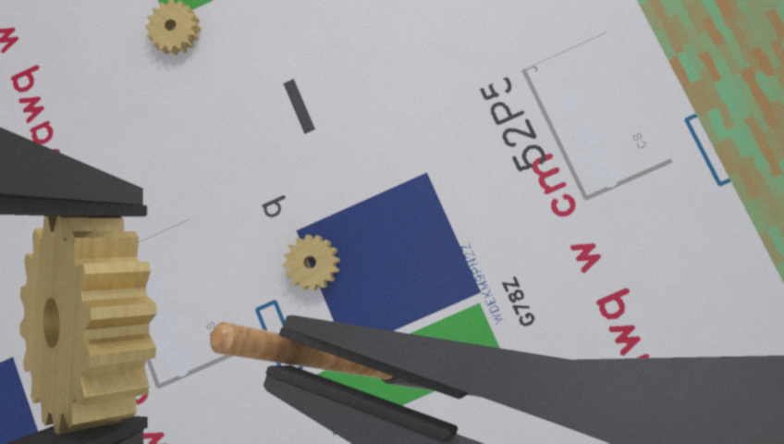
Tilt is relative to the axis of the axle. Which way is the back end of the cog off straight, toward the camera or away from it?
Away from the camera, by 15.1°.

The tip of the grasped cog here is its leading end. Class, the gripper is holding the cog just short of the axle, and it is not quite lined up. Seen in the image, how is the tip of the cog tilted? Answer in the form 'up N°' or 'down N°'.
up 15.3°

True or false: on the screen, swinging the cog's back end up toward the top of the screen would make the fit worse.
False

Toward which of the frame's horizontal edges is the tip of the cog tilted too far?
Toward the top edge

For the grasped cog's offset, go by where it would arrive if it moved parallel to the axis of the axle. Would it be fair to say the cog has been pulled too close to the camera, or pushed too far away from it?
pushed
